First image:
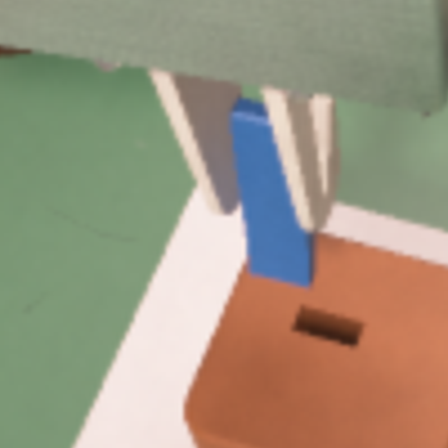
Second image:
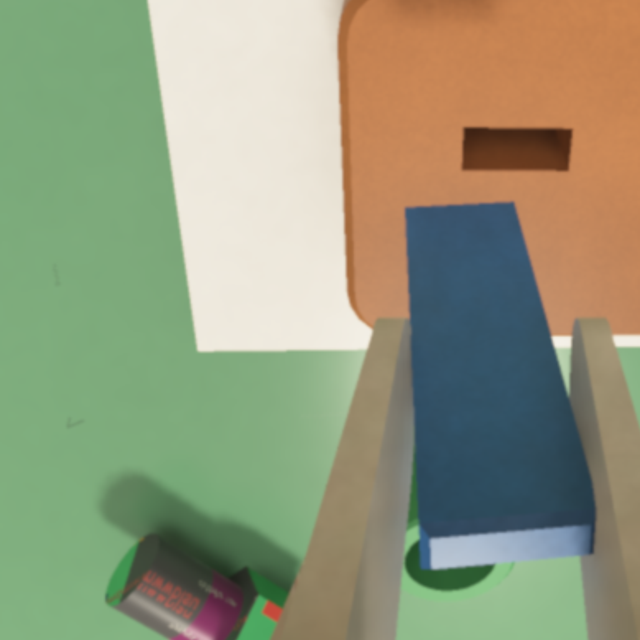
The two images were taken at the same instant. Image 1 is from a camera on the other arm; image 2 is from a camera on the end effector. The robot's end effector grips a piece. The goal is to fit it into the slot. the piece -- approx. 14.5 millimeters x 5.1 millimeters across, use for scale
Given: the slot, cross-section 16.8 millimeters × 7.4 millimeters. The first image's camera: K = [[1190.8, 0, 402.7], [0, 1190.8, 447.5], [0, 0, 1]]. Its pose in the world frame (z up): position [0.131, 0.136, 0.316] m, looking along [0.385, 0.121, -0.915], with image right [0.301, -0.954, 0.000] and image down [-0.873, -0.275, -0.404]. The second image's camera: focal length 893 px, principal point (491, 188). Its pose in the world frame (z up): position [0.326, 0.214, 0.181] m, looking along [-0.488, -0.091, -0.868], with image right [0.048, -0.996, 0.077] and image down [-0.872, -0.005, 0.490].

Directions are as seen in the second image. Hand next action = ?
Tilt the piece's tail end 2.1 degrees to the left and 2.4 degrees further from the camera, pivoting on its tip. Twist it 2.7 degrees clockwise, as seen from its tail end. Move the piece 10 mm to the right and 1 mm further from the camera. Then slide it straight in.
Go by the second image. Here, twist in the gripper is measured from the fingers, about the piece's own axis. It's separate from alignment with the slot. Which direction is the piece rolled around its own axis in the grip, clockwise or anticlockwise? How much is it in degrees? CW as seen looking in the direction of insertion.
0.1 degrees anticlockwise
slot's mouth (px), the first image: (328, 326)
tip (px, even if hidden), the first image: (283, 274)
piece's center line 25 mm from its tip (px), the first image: (277, 208)
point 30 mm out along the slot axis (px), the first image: (320, 259)
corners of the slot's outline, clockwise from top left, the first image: (301, 305), (365, 322), (355, 348), (291, 329)
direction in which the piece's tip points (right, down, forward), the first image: [-0.04, 0.44, 0.90]
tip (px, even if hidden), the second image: (459, 218)
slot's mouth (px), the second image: (516, 149)
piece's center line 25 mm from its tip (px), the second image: (476, 327)
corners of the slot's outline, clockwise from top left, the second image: (463, 127), (573, 128), (568, 171), (461, 170)
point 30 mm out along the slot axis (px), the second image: (541, 258)
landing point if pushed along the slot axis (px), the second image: (453, 151)
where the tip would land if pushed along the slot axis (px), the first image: (290, 317)
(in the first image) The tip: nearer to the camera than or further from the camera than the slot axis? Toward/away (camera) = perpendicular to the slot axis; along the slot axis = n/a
further
